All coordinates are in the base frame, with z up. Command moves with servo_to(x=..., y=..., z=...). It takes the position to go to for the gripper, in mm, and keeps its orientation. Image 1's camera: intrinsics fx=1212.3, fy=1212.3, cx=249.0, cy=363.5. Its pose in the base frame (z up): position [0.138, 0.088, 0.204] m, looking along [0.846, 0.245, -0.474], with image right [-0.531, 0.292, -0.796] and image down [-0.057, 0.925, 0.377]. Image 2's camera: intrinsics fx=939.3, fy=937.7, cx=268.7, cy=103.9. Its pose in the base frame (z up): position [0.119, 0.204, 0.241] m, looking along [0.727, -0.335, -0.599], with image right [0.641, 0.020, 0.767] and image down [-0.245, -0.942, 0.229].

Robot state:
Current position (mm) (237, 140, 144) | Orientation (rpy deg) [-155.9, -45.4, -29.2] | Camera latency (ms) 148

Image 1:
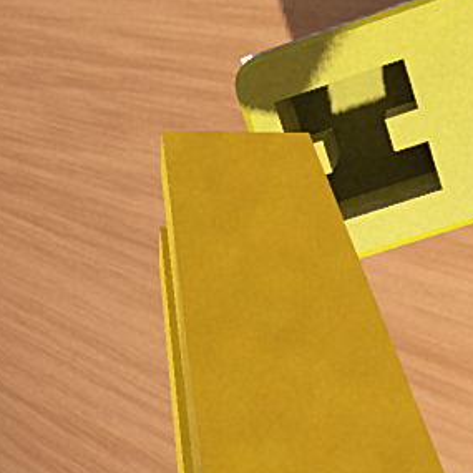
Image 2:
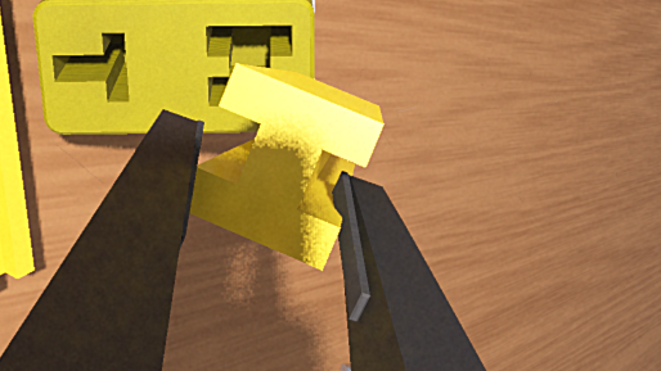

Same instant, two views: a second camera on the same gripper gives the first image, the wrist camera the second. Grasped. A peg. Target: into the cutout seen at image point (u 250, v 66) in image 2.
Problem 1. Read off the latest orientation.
[-155.9, -45.4, -29.2]

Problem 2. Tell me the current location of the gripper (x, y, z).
(237, 140, 144)

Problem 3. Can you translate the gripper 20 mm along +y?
servo_to(x=237, y=160, z=144)
